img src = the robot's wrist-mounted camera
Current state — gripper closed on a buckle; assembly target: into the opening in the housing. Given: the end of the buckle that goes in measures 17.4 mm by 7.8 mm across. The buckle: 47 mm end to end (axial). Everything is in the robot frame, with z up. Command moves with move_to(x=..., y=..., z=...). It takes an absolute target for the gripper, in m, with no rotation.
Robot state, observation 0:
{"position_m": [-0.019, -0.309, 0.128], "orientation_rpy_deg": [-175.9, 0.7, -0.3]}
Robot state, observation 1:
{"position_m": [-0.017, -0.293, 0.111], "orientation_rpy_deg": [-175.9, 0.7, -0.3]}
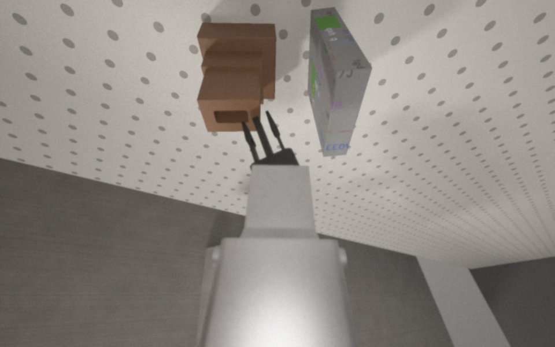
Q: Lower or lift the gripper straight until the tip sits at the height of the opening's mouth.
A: move_to(x=-0.017, y=-0.293, z=0.109)
